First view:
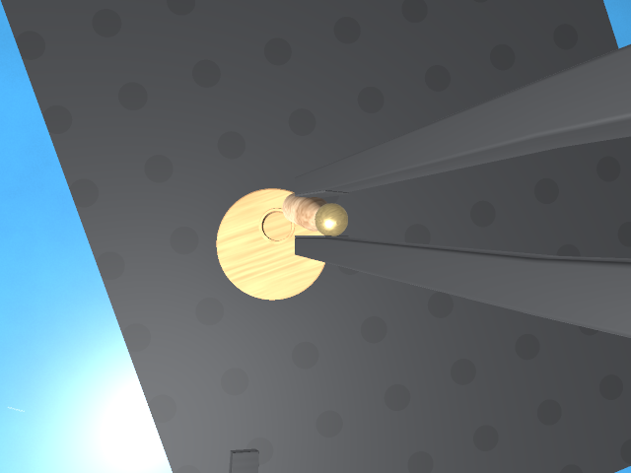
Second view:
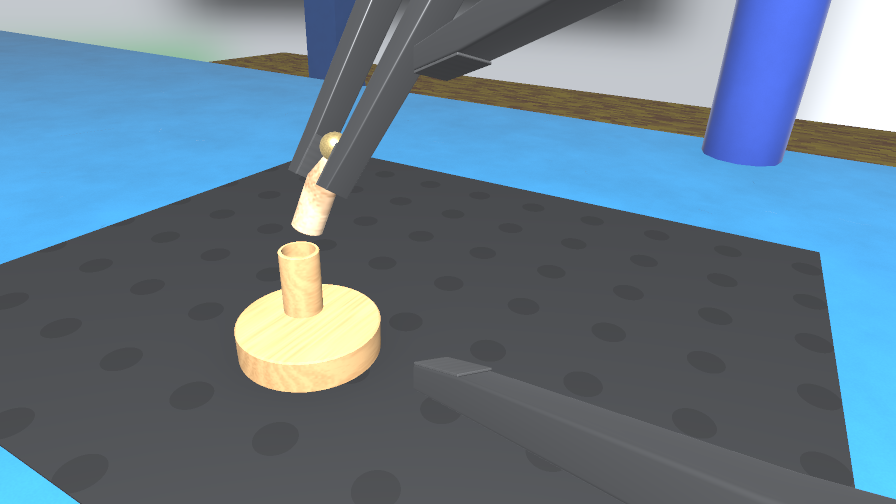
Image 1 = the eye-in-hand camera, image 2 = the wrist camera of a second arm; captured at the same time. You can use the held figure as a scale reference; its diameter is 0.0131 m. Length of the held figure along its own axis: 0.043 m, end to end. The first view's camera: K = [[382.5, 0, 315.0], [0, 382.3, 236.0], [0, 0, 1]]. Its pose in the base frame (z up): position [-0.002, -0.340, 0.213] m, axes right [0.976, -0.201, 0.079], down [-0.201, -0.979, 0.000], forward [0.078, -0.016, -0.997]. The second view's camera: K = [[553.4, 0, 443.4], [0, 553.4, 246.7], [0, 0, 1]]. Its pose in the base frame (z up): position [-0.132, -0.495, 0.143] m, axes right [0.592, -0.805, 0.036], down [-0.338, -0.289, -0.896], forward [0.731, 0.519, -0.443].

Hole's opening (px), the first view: (276, 225)
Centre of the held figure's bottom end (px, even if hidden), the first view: (296, 207)
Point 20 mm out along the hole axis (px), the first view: (275, 224)
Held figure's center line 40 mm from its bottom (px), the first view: (334, 221)
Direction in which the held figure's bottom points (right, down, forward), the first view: [-0.38, -0.19, 0.91]
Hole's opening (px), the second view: (298, 249)
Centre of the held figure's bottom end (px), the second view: (306, 228)
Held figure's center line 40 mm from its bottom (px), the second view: (337, 140)
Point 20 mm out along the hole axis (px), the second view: (294, 203)
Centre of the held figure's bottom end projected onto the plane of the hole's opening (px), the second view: (307, 237)
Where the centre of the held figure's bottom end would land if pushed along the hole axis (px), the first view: (296, 208)

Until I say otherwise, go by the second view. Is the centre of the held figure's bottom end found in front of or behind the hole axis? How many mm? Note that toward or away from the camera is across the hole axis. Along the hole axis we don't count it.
Behind, 10.9 mm

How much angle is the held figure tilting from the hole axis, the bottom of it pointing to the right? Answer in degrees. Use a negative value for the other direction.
-20.8

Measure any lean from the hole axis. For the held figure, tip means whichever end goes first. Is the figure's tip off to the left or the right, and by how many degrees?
The left, 20.8°
